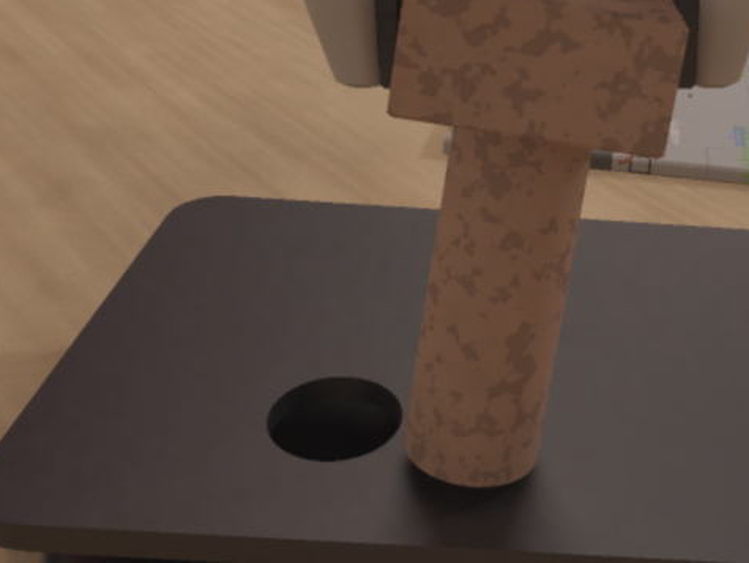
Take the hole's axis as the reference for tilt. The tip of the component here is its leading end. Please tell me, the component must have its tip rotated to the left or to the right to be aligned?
To the right.

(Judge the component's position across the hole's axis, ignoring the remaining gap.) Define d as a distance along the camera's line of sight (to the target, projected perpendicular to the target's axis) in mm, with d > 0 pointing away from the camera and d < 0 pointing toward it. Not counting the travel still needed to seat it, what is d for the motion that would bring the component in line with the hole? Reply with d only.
6.7

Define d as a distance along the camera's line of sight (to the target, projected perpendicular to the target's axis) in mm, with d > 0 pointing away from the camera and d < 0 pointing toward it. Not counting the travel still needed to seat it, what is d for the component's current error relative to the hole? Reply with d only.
-6.7

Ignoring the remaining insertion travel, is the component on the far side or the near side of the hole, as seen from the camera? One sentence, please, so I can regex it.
It is on the near side.

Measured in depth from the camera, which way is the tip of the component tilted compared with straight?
Toward the camera

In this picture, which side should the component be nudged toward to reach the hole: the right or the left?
It should be nudged toward the left.

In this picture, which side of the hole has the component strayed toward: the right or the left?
It has strayed toward the right.

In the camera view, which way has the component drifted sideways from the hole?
To the right
